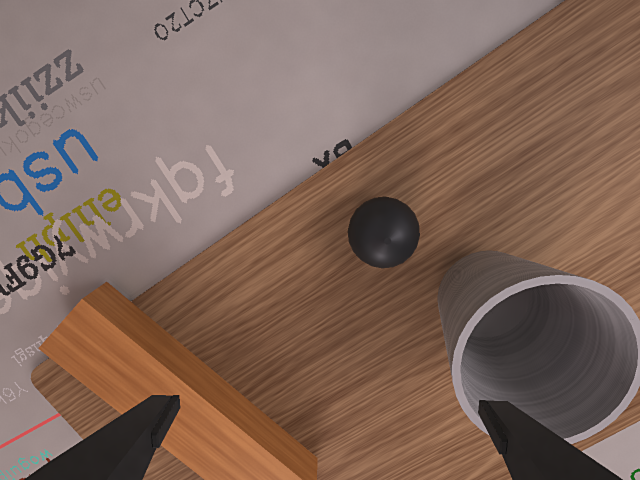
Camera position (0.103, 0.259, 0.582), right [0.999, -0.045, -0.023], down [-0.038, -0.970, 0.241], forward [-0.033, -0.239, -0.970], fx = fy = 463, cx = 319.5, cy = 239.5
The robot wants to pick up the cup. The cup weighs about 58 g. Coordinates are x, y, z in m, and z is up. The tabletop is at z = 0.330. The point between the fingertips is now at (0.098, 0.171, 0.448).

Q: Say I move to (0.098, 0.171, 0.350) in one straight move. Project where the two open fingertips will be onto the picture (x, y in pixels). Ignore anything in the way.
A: (238, 294) and (420, 296)

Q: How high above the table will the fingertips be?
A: 0.020 m

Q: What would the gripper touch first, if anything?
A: The cup
